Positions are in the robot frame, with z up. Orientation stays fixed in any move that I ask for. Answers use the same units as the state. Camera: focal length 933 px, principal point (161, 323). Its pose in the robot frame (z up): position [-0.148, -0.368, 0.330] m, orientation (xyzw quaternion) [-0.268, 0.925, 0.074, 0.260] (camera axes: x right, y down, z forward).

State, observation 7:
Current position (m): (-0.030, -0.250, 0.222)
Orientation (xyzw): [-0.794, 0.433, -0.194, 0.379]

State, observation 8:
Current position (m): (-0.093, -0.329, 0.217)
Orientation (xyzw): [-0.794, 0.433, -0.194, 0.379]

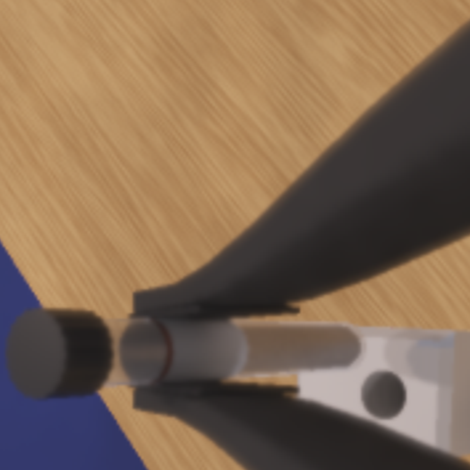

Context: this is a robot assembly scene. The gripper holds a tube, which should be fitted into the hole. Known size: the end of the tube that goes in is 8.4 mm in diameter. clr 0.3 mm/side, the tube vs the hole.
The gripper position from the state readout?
(-0.093, -0.329, 0.217)

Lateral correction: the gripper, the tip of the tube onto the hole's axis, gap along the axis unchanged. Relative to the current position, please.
(-0.005, 0.007, 0.000)
